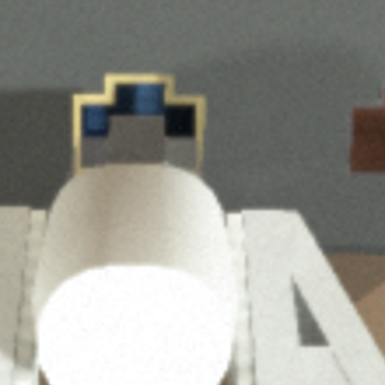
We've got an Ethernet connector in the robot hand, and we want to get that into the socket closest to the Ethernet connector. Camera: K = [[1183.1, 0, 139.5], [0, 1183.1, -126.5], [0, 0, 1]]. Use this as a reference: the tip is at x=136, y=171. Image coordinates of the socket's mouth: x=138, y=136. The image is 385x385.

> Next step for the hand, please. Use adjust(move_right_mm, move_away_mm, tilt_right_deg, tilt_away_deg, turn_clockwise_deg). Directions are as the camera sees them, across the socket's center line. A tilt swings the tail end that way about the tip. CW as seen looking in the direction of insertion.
adjust(0.1, -0.2, 0, 0, 0)

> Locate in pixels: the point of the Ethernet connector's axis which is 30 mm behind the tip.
x=135, y=307

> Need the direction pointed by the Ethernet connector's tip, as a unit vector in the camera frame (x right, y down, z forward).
[0.00, -0.07, 1.00]

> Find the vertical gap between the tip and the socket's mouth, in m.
0.0113 m

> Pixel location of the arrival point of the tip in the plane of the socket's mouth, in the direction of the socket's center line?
x=137, y=137

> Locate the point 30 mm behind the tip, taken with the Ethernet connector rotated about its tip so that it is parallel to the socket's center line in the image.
x=132, y=306

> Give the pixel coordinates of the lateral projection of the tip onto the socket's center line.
x=137, y=169
